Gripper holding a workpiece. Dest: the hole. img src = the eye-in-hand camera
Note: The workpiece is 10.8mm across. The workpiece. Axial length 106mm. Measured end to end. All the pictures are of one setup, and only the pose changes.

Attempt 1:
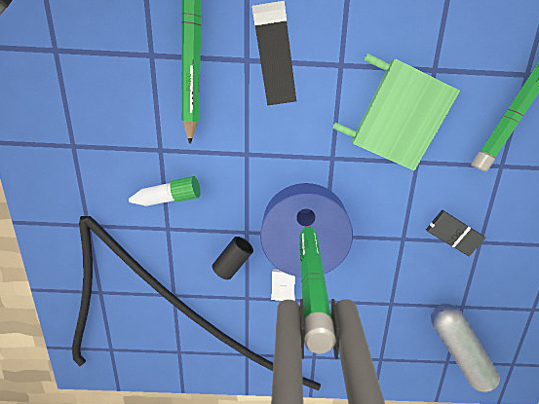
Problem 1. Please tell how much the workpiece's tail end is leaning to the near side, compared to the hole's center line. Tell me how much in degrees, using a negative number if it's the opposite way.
1
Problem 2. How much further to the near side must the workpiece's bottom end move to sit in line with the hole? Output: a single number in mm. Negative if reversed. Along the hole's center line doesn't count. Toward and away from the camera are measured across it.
5.8
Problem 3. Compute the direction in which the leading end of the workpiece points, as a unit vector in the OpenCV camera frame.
[0.00, -0.34, 0.94]

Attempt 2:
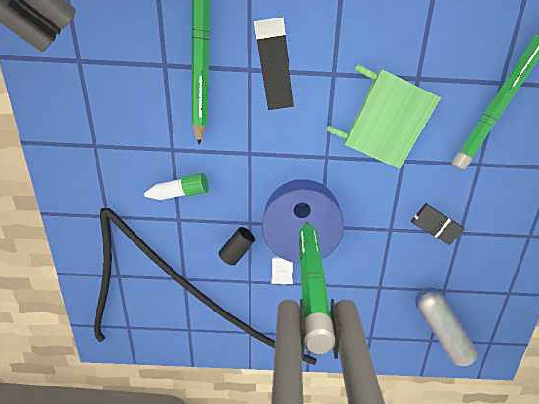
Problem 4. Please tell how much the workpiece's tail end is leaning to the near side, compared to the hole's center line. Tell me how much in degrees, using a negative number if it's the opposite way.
2
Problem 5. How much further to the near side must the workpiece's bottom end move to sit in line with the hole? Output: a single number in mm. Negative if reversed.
-2.7
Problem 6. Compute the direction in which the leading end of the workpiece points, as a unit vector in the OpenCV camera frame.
[0.00, -0.36, 0.93]

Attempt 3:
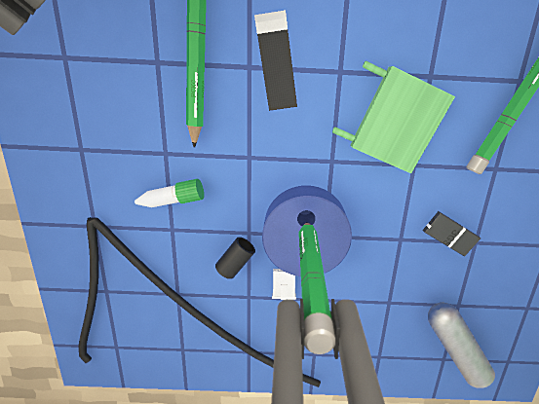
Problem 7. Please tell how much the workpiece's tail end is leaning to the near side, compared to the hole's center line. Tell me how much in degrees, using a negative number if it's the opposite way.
0
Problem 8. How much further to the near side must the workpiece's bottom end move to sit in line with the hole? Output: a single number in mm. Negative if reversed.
0.0
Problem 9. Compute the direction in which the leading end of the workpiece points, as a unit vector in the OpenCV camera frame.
[0.00, -0.36, 0.93]

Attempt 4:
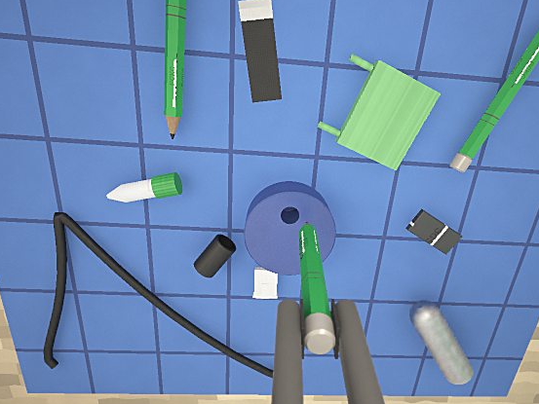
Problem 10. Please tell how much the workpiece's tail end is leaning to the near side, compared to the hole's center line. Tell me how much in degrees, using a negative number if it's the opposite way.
1
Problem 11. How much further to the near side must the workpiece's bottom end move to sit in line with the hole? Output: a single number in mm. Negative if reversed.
6.5
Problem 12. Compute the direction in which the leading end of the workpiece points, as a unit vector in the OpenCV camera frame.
[0.00, -0.36, 0.93]

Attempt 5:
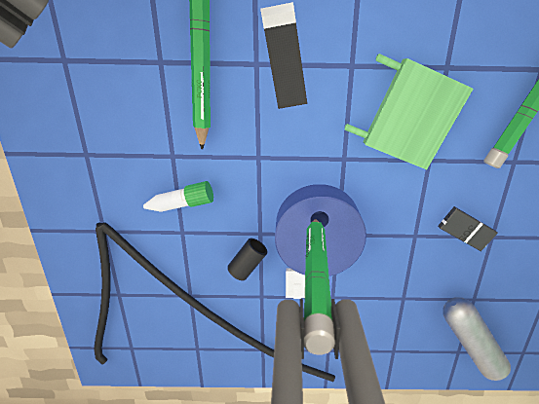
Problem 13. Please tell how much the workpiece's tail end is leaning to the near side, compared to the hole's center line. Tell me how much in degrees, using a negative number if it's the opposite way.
2
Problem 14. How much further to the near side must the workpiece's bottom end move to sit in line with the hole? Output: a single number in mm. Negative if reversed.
-1.5
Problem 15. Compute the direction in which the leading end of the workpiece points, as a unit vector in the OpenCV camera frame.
[0.05, -0.38, 0.92]

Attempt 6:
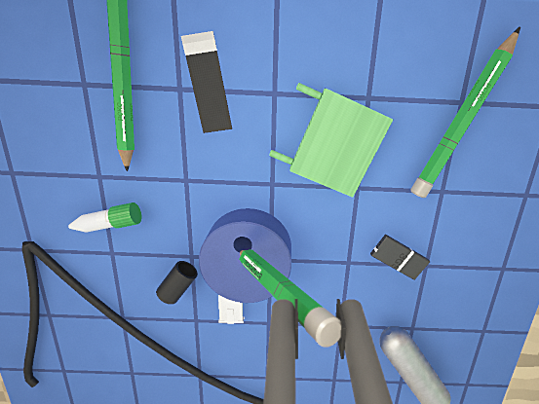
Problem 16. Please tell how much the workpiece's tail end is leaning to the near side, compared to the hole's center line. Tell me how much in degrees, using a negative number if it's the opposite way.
18
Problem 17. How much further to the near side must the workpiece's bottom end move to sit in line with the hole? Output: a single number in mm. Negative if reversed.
2.7
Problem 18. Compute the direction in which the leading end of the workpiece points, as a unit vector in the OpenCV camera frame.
[-0.43, -0.16, 0.89]

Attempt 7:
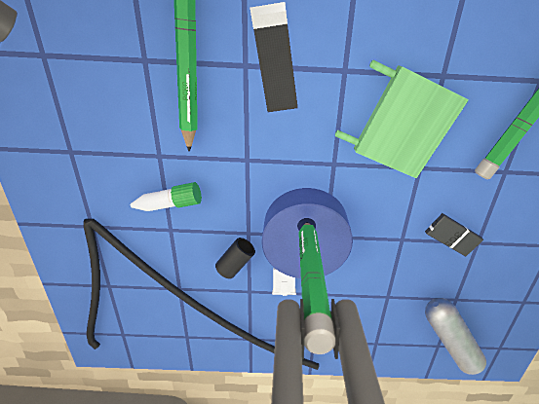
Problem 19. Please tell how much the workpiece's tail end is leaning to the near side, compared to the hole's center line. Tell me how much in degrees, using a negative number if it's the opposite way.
8
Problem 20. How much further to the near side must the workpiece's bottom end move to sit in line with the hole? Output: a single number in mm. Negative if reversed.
-2.5
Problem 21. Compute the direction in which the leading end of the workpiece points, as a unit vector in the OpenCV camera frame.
[0.00, -0.36, 0.93]
